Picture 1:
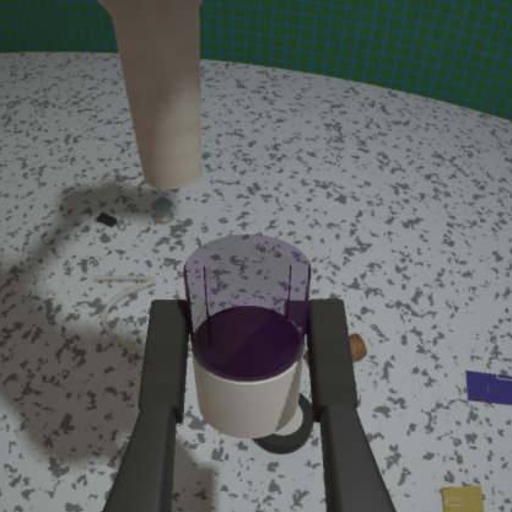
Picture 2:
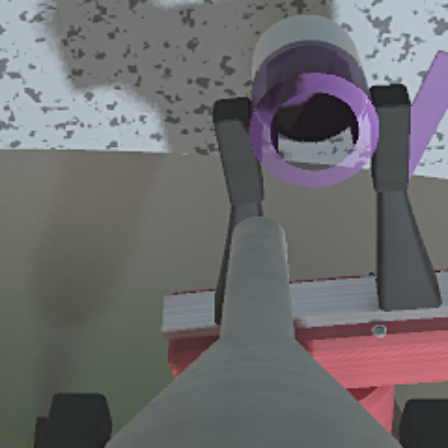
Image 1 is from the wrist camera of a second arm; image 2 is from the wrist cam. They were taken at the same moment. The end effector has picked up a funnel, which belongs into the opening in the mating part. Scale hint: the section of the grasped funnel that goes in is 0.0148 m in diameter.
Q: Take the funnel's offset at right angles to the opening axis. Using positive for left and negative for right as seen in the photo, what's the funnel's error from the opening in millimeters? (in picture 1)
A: +15.5 mm
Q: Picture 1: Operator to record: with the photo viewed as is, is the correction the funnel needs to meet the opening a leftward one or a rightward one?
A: Rightward
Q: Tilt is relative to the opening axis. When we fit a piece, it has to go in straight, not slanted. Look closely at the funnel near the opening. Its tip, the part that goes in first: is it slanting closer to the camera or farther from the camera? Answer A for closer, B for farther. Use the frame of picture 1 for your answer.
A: B
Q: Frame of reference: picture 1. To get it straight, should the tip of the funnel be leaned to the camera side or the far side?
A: Lean it 6° to the camera side.
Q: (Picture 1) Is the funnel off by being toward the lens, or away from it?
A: Toward the lens, 8.9 mm.
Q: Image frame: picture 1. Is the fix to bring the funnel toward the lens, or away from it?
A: Away from the lens, 8.9 mm.
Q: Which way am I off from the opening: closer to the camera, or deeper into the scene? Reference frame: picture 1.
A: Closer to the camera.
